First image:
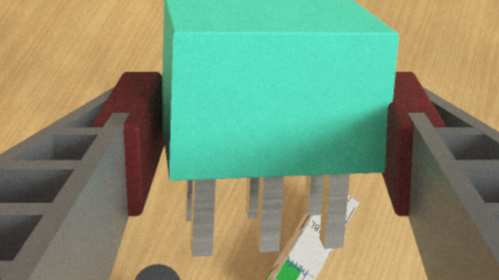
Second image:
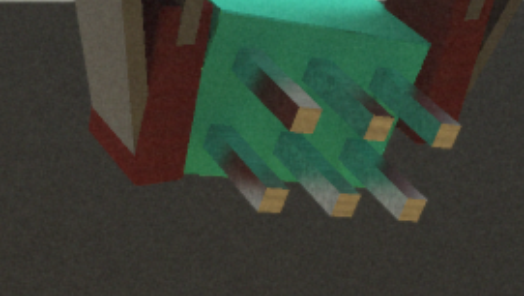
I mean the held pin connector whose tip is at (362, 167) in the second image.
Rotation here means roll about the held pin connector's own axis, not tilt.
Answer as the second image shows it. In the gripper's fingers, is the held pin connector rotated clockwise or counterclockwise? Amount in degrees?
Clockwise, 11.2°

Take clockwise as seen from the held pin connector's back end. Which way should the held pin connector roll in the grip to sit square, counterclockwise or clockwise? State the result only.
Clockwise
